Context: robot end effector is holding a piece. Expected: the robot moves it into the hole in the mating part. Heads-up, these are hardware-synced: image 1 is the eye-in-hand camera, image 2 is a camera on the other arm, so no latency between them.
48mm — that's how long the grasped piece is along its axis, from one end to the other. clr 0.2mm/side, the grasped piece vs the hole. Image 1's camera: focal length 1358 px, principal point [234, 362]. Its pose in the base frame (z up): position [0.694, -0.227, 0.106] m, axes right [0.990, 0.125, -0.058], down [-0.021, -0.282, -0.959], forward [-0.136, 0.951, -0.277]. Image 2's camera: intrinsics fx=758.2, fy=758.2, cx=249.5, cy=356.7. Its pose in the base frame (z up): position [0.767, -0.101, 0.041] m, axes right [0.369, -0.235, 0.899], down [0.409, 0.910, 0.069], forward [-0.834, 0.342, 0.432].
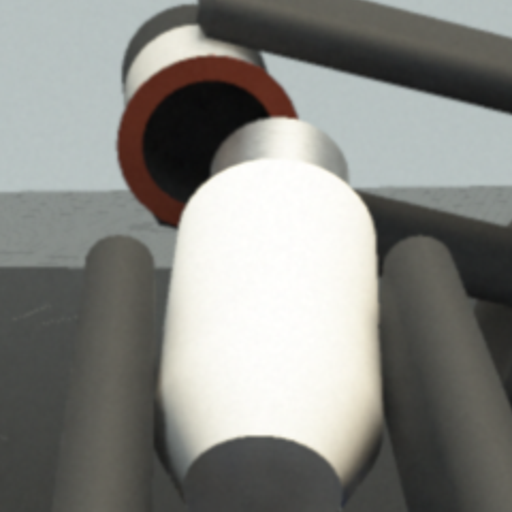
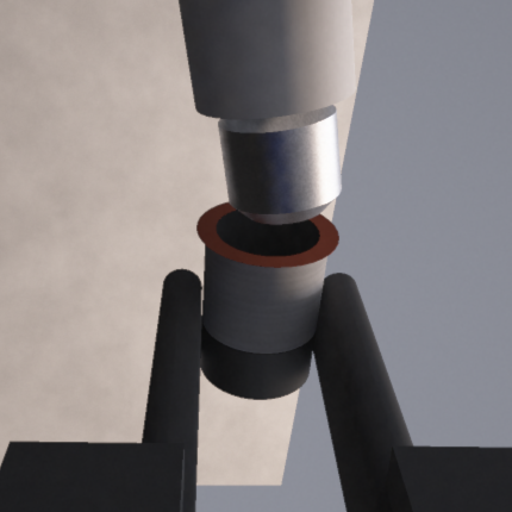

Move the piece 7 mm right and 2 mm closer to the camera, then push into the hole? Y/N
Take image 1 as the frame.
No. That move goes the wrong way. Tilt the piece's back end 11° right and 6° closer to the camera, pivoting on its tip. Shift the piece 7 mm left and 2 mm closer to the camera. Then push it straight in.
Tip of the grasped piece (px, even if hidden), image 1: [280, 168]
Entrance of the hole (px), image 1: [209, 145]
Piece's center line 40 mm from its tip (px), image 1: [266, 426]
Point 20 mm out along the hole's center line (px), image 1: [227, 222]
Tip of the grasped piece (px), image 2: [286, 209]
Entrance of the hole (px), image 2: [268, 230]
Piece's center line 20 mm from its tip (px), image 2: [269, 43]
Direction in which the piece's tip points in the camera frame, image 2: [0.12, 0.85, 0.51]
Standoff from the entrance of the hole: 7 mm
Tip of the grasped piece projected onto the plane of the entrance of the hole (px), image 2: [281, 255]
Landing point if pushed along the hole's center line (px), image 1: [272, 145]
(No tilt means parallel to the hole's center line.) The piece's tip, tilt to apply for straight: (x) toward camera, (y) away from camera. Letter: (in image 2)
y
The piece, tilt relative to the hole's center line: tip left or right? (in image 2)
Right
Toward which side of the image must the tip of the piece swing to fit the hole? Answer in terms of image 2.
Left
